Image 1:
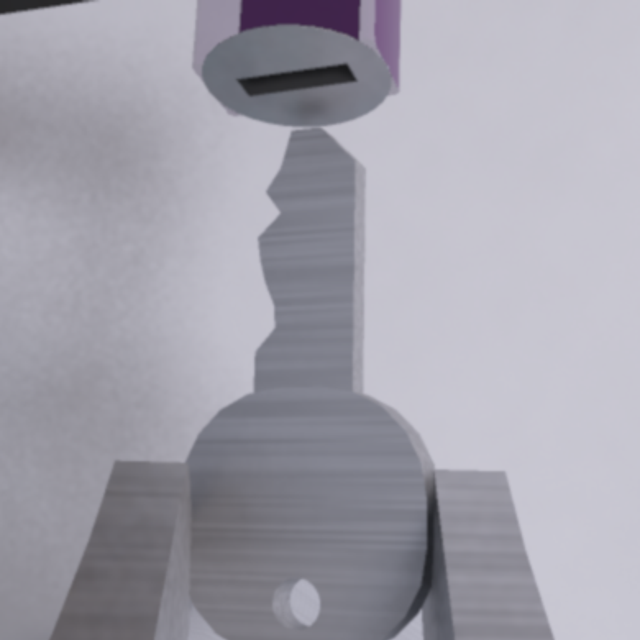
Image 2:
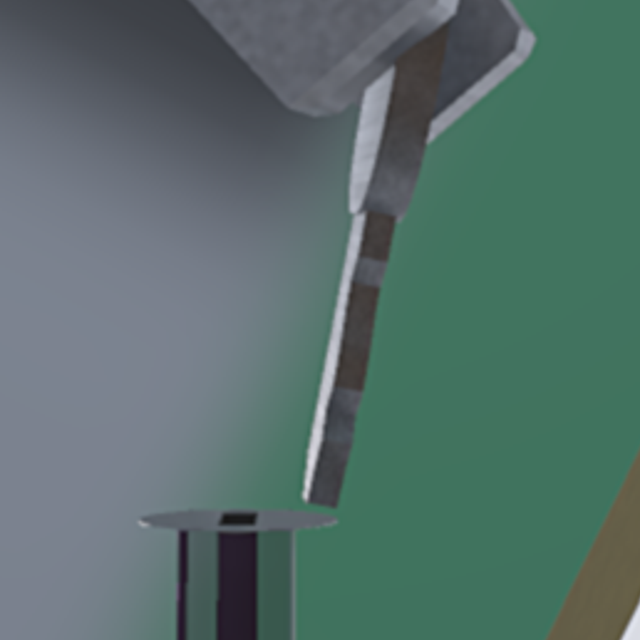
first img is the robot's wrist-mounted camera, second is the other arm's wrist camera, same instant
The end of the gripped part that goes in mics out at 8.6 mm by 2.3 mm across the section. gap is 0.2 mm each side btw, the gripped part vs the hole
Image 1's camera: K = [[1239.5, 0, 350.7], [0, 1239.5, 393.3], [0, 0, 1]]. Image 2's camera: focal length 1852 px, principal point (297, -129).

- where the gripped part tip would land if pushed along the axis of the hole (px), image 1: (312, 119)
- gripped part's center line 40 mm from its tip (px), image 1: (304, 633)
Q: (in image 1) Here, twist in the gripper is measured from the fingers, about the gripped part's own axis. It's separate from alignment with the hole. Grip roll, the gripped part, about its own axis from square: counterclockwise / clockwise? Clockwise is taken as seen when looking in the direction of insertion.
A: counterclockwise
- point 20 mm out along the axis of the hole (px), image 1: (285, 325)
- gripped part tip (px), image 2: (320, 503)
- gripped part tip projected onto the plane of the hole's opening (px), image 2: (320, 521)
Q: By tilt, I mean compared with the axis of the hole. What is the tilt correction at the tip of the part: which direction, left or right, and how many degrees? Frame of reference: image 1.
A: Right, 1.7°
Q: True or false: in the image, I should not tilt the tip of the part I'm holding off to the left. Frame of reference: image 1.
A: True
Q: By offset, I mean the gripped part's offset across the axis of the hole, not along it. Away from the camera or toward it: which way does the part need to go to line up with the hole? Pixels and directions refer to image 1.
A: toward
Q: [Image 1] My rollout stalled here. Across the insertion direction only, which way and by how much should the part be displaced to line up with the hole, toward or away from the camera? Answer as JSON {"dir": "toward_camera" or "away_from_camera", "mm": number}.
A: {"dir": "toward_camera", "mm": 5.9}
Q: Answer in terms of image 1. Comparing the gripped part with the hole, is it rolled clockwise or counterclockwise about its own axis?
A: counterclockwise
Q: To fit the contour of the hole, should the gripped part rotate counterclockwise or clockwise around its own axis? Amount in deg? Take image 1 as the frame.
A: clockwise, 3.7 degrees
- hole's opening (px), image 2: (238, 520)
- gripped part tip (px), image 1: (311, 132)
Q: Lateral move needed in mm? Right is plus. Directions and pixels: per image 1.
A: -1.3 mm
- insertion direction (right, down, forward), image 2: [0.00, 0.97, -0.23]
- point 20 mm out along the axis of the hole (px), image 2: (240, 241)
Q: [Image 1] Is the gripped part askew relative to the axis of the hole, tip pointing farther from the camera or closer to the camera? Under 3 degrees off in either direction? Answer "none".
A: closer
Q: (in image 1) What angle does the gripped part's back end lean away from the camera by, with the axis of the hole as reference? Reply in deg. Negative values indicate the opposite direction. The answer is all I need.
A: 11.6
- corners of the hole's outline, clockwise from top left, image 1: (235, 78), (347, 62), (358, 81), (249, 96)
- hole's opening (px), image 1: (296, 79)
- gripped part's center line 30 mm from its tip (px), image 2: (397, 97)
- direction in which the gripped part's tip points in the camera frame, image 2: [-0.20, 0.96, -0.18]
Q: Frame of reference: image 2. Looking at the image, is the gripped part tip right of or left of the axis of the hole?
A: right
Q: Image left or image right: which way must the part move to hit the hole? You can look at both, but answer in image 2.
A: Image left
